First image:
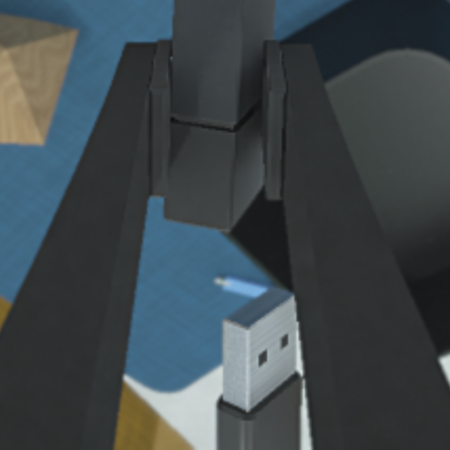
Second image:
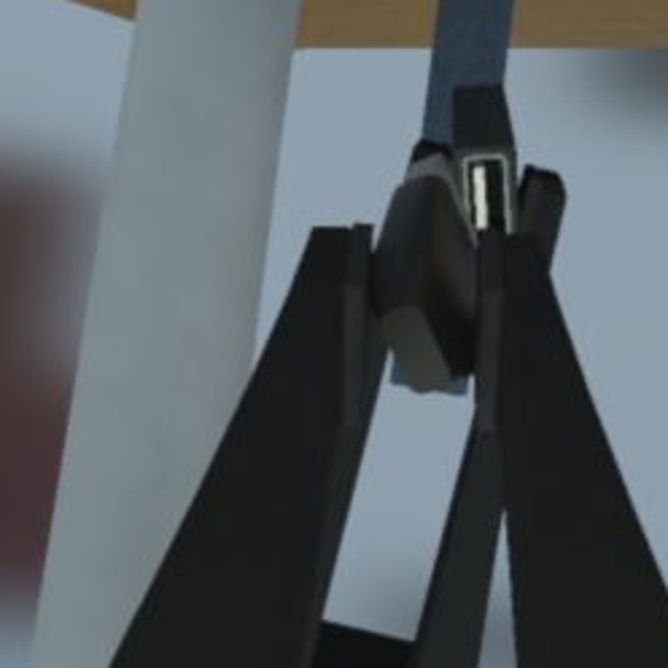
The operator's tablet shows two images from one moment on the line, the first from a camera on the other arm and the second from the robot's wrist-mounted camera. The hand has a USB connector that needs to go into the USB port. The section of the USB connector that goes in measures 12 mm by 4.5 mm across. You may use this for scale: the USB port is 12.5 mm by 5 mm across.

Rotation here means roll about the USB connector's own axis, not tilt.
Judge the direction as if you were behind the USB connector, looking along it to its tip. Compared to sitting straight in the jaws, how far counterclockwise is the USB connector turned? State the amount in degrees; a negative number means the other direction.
+26
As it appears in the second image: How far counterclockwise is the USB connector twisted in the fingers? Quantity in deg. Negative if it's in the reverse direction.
+26
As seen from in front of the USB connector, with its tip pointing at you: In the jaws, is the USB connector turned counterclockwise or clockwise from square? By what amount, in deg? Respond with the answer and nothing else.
26° clockwise
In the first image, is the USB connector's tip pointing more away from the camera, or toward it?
Toward
